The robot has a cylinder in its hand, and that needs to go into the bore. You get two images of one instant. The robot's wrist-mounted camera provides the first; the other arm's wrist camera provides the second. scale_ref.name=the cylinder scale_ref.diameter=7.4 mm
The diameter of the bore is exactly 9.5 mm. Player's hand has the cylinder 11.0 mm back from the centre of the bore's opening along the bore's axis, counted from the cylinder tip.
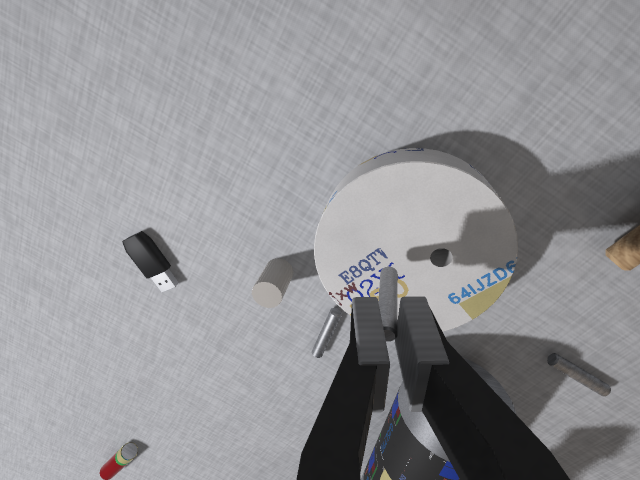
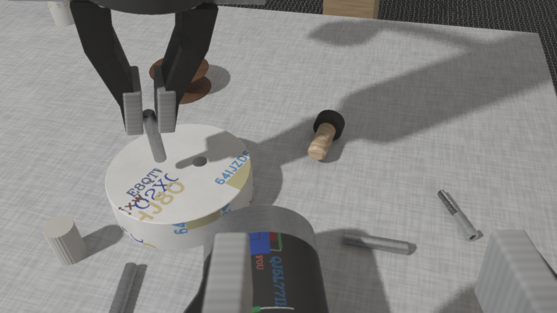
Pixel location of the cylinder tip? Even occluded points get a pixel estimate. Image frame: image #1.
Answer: (389, 272)

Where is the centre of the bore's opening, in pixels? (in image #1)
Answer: (441, 257)

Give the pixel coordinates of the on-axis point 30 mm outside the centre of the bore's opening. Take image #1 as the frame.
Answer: (450, 297)

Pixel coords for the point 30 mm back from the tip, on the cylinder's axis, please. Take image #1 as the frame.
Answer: (387, 321)

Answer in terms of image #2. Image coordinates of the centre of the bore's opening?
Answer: (199, 161)

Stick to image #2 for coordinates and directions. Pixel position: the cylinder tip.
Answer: (160, 159)

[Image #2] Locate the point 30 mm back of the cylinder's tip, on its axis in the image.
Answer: (150, 122)

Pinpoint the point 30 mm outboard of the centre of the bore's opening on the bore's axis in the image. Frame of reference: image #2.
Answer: (192, 123)

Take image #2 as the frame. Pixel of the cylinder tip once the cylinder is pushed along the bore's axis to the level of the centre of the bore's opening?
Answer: (164, 172)

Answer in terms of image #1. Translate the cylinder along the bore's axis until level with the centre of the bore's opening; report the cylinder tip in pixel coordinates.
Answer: (389, 259)

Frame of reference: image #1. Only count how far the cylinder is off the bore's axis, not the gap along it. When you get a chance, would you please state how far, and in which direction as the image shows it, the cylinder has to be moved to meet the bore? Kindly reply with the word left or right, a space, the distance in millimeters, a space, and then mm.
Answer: right 23 mm

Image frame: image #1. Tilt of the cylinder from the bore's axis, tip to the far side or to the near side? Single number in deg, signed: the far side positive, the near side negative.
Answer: -5

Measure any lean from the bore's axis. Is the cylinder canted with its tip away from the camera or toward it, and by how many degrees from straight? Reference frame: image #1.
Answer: Tip toward the camera, 5°

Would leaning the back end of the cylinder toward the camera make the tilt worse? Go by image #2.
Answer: Yes

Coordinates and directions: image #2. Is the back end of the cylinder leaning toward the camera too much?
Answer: Yes
